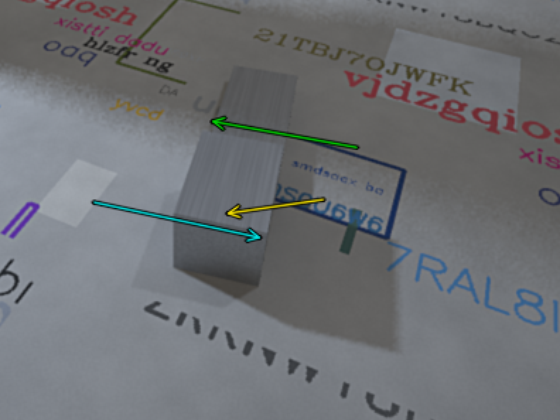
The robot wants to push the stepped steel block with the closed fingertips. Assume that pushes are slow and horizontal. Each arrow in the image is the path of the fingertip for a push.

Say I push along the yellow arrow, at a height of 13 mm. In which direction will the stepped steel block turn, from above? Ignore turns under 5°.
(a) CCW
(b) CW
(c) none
b
